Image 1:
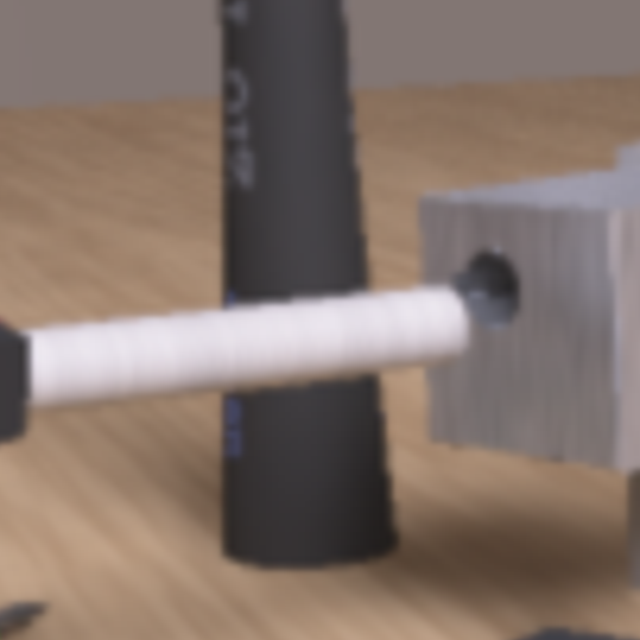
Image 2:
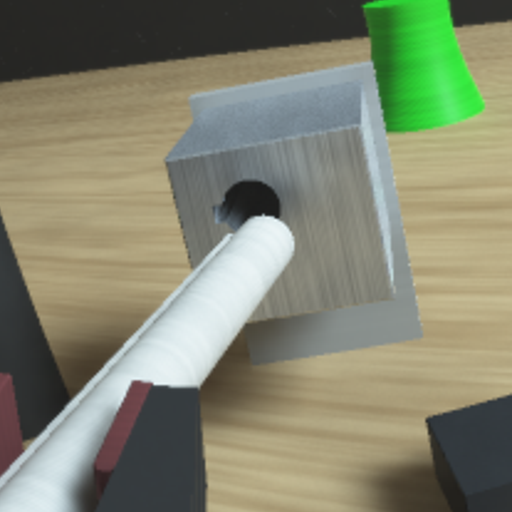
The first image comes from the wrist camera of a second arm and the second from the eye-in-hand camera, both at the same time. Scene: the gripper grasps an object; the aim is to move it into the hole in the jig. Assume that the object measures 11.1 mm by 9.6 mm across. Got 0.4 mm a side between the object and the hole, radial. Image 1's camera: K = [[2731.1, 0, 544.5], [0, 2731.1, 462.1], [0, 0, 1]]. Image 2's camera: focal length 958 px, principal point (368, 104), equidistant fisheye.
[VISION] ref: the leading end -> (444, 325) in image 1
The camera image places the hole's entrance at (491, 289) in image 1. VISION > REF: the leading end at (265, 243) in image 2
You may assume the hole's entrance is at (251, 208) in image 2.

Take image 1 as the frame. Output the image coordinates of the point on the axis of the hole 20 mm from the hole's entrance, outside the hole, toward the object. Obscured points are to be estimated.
(375, 309)

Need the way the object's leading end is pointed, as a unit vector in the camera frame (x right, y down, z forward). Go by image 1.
[0.81, -0.12, 0.57]

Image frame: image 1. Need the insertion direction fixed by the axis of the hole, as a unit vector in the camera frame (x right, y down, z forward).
[0.69, -0.17, 0.70]

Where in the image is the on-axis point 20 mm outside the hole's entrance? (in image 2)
(236, 248)

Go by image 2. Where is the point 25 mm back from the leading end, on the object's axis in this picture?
(214, 306)

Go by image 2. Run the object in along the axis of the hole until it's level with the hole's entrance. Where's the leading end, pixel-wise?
(272, 220)

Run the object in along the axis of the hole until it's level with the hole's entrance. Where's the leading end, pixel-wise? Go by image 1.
(509, 313)

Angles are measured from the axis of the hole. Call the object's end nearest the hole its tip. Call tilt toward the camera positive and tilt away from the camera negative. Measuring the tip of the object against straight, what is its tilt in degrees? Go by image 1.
+10°

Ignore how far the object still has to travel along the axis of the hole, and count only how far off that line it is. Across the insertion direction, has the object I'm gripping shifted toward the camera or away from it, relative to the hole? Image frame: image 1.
It has shifted toward the camera.

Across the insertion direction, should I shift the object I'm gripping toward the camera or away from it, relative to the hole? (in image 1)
I should shift it away from the camera.

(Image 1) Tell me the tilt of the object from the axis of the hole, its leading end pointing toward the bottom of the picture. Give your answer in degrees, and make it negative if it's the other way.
3

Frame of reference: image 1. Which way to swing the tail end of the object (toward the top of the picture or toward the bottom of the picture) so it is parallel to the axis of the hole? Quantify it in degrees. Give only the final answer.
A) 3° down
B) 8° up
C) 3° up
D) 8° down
A

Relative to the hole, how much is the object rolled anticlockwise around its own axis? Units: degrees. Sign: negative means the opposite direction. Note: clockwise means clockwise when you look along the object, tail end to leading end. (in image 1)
-10

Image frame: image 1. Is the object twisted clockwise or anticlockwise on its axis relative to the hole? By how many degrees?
10° clockwise

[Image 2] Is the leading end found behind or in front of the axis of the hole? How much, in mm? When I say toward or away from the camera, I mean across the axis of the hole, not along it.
0.9 mm behind

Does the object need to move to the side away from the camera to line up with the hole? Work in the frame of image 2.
No

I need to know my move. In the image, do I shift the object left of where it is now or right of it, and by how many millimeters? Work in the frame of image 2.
Left of it, 4.1 mm

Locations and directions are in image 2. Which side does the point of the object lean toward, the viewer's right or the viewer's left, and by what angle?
The viewer's right, 10°

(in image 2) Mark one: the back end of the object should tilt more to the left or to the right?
right
